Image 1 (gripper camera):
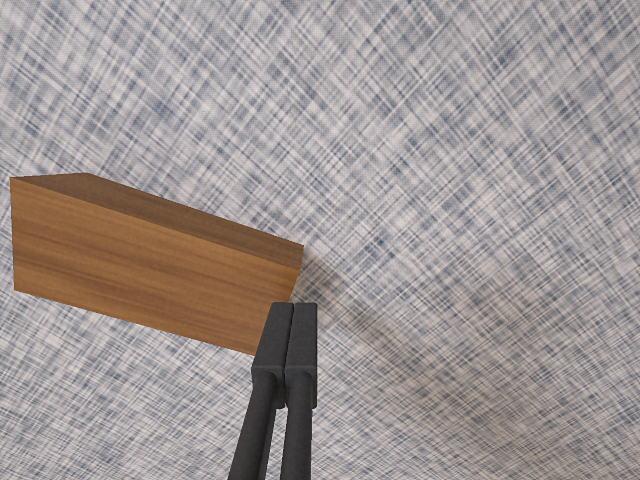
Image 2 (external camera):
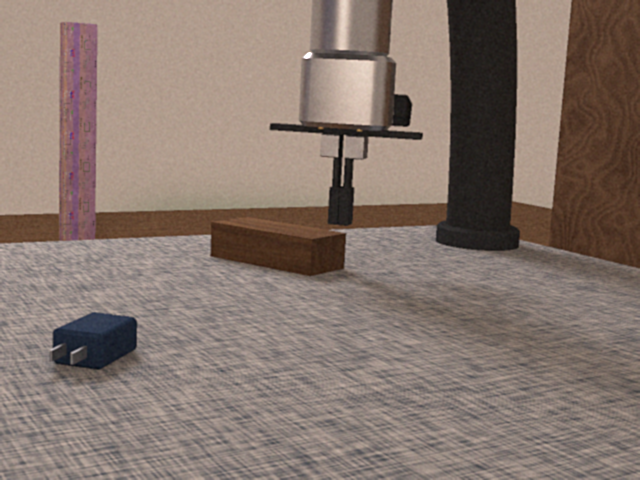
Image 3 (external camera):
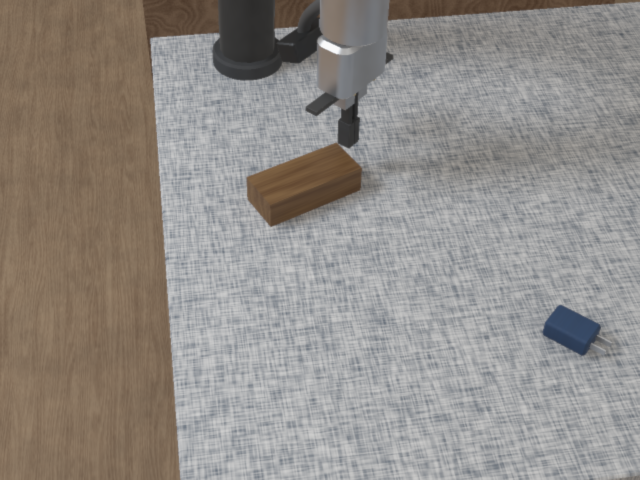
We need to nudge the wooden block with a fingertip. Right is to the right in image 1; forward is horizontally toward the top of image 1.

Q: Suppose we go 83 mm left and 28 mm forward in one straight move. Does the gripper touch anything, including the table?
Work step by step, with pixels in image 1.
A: Path of the gripper's tip: (294, 319) to (70, 256)
Height above the table: 43 mm to 43 mm
Nothing is in the way.
Answer: No
